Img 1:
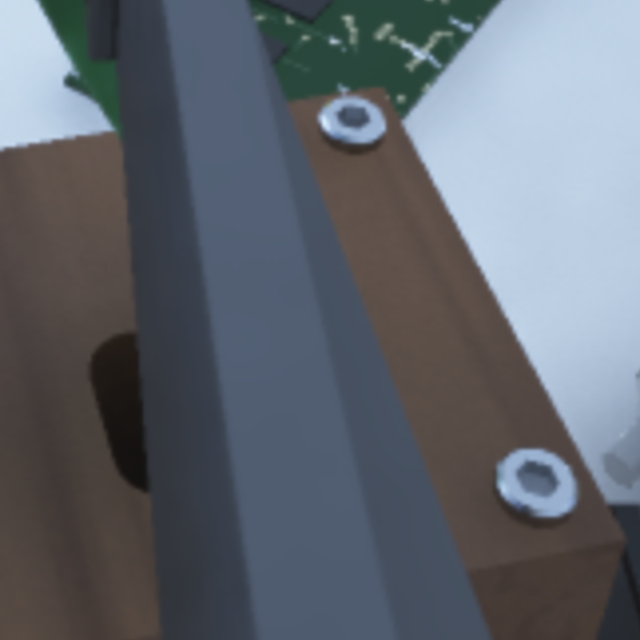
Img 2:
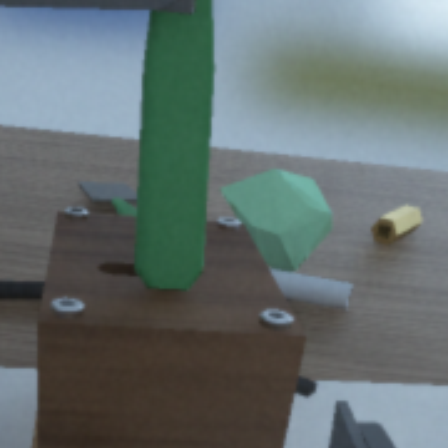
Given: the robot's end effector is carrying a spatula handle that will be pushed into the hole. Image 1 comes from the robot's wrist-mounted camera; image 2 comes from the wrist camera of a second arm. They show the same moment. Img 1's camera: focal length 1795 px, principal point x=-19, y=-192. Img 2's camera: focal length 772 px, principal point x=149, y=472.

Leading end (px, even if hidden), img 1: x=283, y=313
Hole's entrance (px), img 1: x=150, y=410
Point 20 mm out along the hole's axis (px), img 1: x=156, y=258
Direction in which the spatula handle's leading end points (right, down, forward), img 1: [0.42, 0.69, 0.59]
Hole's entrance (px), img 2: x=133, y=269
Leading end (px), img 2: x=167, y=289
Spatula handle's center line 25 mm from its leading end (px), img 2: x=173, y=170
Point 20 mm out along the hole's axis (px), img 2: x=140, y=181
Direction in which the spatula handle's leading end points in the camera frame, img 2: [-0.05, 0.98, 0.17]
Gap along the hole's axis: 0.9 mm
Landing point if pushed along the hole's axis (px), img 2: x=167, y=293
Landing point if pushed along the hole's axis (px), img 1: x=282, y=320
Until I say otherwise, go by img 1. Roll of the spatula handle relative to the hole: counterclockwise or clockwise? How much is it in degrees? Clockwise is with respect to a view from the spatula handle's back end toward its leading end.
1° counterclockwise
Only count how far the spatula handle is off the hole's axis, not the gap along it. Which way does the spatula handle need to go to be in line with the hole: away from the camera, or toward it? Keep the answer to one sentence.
It needs to go toward the camera.
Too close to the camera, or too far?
Too far.
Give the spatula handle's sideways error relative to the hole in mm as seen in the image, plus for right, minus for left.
+11.2 mm
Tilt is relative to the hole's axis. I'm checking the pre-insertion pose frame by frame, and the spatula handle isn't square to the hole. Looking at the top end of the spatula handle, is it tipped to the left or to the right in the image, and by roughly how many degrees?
To the left, about 22°
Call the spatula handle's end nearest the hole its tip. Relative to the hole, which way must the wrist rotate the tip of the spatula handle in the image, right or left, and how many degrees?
Left, 22 degrees
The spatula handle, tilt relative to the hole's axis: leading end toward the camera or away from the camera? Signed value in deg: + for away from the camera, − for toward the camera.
9
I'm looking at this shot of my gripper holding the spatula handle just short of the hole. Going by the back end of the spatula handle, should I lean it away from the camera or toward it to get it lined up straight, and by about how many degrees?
Away from the camera, 9°
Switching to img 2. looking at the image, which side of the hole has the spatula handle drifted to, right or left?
right
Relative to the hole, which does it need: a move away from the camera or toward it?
away
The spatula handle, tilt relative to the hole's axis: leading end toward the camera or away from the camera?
Toward
